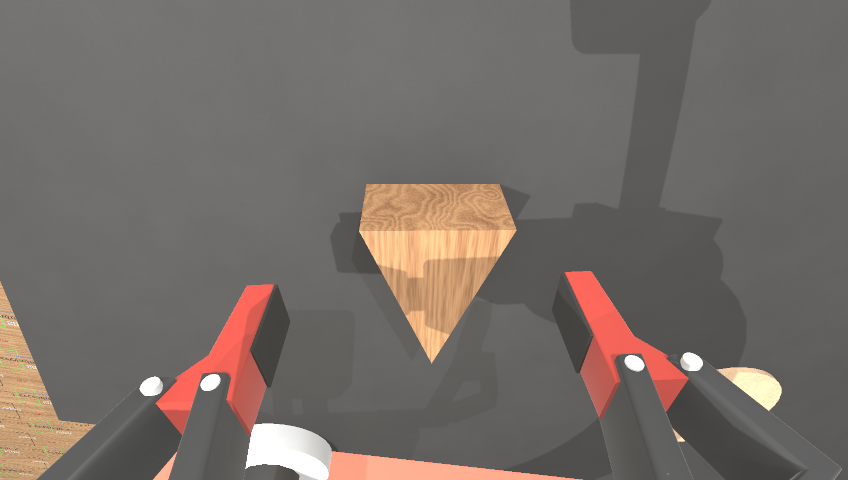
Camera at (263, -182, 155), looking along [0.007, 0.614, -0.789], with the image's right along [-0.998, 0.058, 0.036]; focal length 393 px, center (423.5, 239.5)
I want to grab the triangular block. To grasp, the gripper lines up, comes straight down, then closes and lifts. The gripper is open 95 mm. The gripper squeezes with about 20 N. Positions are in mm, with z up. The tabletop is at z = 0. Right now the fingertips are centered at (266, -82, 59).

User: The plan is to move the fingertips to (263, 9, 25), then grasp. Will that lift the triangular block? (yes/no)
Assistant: no

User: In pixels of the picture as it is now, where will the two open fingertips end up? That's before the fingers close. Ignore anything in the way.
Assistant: (349, 368) and (518, 361)

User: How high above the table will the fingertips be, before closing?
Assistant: 25 mm

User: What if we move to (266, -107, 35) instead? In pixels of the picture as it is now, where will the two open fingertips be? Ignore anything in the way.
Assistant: (281, 203) and (546, 192)

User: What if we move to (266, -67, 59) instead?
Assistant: (295, 331) and (550, 319)

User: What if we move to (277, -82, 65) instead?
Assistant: (250, 317) and (530, 305)

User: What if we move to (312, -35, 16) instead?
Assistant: (240, 309) and (427, 301)
